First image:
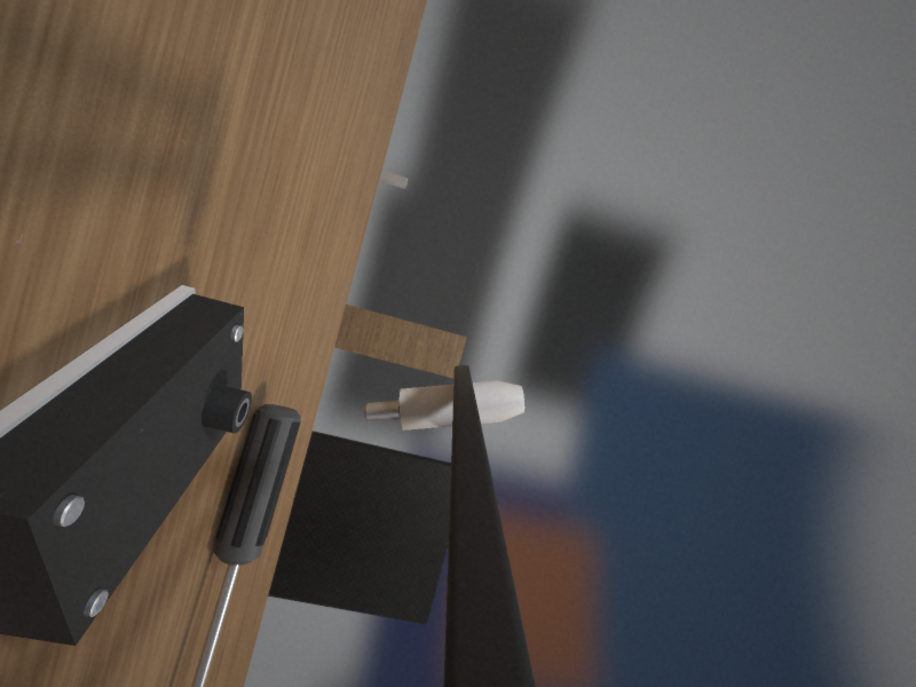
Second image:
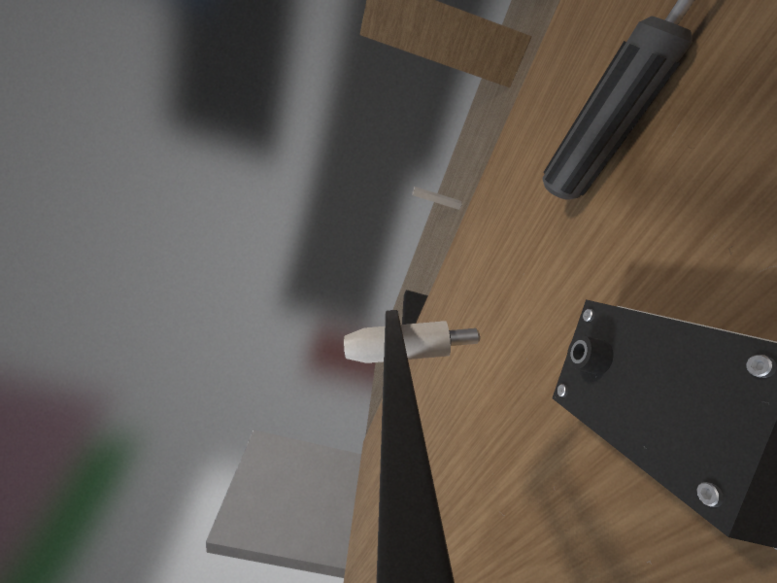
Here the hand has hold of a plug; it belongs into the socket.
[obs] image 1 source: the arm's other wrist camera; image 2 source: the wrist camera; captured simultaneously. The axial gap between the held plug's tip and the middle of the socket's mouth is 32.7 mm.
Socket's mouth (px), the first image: (242, 412)
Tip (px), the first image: (365, 412)
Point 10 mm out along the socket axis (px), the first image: (278, 420)
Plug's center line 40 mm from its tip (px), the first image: (500, 401)
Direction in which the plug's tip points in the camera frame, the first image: [-1.00, 0.09, 0.00]
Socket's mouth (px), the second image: (578, 351)
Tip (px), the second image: (478, 335)
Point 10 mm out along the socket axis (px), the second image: (551, 344)
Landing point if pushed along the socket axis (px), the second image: (563, 358)
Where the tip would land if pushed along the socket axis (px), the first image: (253, 385)
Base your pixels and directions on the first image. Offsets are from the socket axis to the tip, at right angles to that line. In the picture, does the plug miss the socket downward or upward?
It misses upward in the picture.
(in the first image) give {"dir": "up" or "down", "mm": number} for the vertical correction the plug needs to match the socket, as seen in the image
{"dir": "down", "mm": 7.9}
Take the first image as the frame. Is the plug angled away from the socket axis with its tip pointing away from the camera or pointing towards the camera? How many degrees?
Away, 12°
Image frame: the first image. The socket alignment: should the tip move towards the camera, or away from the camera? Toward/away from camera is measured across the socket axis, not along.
Towards
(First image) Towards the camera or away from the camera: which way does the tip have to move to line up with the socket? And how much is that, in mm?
Towards, 1.4 mm
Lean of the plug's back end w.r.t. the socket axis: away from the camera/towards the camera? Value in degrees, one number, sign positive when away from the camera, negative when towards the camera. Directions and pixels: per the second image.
+7
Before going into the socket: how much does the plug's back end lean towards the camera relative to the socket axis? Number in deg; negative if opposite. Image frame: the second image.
-7
